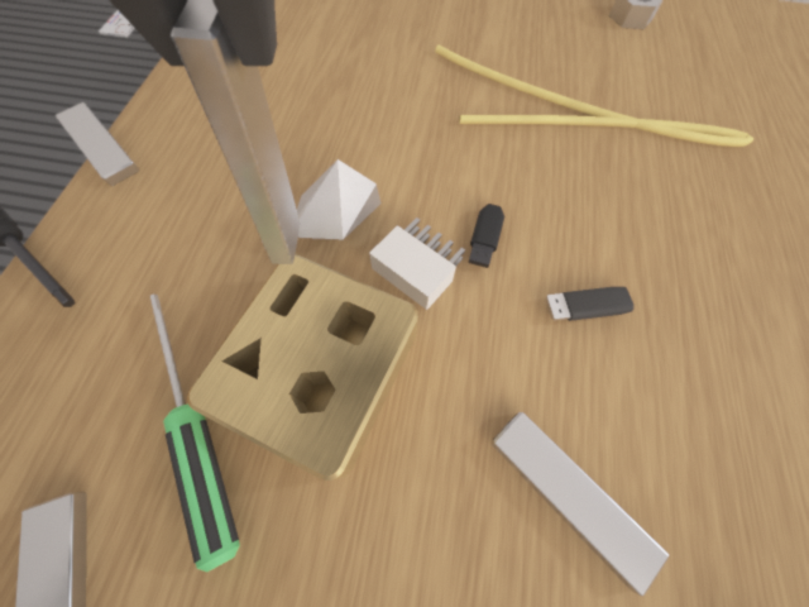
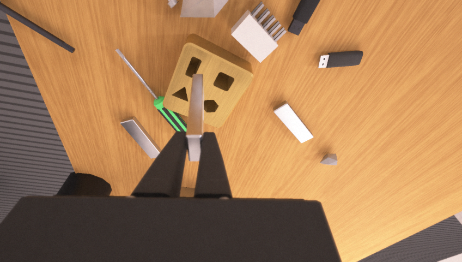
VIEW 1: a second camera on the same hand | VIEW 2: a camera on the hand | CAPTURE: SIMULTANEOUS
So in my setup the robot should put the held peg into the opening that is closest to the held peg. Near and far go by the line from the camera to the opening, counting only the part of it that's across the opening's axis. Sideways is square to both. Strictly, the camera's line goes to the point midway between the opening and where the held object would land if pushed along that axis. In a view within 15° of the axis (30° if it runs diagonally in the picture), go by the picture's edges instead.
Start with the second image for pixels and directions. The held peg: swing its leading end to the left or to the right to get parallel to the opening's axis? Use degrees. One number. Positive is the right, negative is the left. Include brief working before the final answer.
Leading end at (198, 84)
50 mm back along its center line: (196, 119)
If it were straight, that would be at (190, 123)
The difference has a component of 4.5 px to the right
At about 1.52 px/mm, that's 4.5 / 1.52 = 3.0 mm
Its back end leans asin(3.0 / 50) = 3° that way, so its leading end points to the left
So: 3

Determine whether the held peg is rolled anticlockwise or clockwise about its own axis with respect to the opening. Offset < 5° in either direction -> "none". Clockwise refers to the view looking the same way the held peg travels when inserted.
Anticlockwise

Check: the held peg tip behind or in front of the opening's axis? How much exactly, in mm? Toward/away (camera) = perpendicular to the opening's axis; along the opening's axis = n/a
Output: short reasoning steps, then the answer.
The second image: leading end at (198, 84), opening at (193, 67)
The first image: leading end at (286, 243), opening at (289, 294)
Let g be the gap along the axis, d the offset away from the second image's camera, and s the offset to the right in the second image
s ≈ 8.1 mm
In the second image it looks 12.0 mm out along the axis: 0.46 g + 0.89 d - 0.04 s = 12.0
In the first image it looks 17.4 mm out along the axis: 0.51 g - 0.54 d - 0.67 s = 17.4
Solving: g = 38.4 mm, d = -6.0 mm
So: 6.0 mm in front

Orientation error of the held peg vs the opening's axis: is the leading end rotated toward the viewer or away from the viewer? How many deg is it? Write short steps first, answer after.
If it were straight, the held peg would be seen about 31° from end-on
It's seen about 27° from end-on
Its back end leans 31 - 27 = 4° toward the viewer, so its leading end points away from the viewer
So: 4° away
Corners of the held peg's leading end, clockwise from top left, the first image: (281, 224), (297, 225), (291, 263), (274, 262)
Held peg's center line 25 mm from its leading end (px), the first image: (270, 197)
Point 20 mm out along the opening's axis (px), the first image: (276, 274)
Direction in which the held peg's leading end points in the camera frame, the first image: [-0.08, 0.46, 0.88]
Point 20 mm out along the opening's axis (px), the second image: (190, 77)
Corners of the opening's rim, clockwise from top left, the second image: (192, 55), (202, 60), (193, 78), (184, 74)
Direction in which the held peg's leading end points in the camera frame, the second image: [-0.09, -0.64, 0.77]
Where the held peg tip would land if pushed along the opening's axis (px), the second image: (202, 64)
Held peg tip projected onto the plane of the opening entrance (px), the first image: (309, 288)
